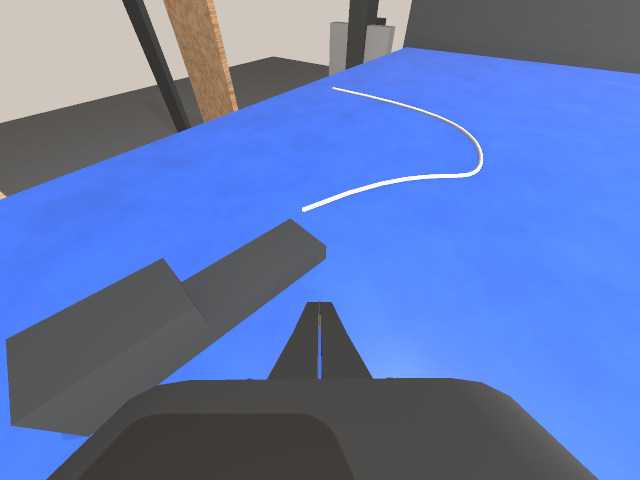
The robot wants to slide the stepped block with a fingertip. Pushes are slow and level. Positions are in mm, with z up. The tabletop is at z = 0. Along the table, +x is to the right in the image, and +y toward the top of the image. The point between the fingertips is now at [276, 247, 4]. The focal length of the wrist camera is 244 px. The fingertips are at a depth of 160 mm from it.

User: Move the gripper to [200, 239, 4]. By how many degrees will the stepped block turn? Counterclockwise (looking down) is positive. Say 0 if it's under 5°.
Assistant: 10
